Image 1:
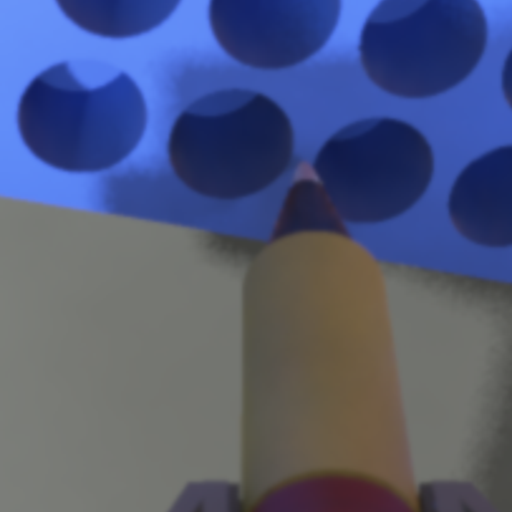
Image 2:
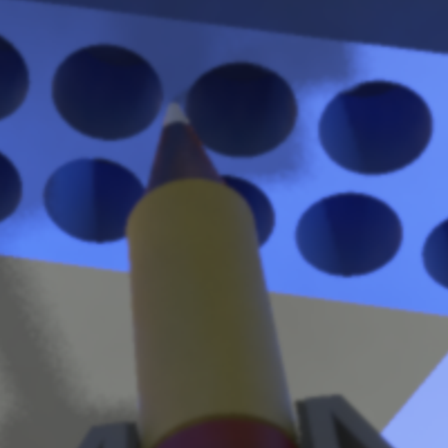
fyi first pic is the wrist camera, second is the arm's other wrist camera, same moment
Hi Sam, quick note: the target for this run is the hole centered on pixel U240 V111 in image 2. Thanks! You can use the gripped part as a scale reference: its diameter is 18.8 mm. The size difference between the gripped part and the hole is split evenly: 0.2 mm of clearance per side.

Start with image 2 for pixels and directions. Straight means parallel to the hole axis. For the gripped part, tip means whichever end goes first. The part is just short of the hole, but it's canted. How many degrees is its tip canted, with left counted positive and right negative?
+8°

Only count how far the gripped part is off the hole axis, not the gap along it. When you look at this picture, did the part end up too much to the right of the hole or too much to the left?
left

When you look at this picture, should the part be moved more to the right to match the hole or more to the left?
right
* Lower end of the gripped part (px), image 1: (304, 167)
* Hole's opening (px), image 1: (231, 145)
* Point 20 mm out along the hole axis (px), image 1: (248, 217)
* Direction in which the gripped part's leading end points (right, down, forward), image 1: [0.02, -0.51, 0.86]
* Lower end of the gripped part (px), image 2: (173, 107)
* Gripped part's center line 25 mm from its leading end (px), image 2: (185, 195)
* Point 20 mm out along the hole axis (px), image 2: (238, 177)
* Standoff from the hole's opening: 2.2 mm
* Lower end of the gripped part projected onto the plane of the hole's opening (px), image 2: (174, 101)
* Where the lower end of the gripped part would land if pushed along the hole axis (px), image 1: (301, 160)

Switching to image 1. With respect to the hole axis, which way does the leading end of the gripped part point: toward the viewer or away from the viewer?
Away
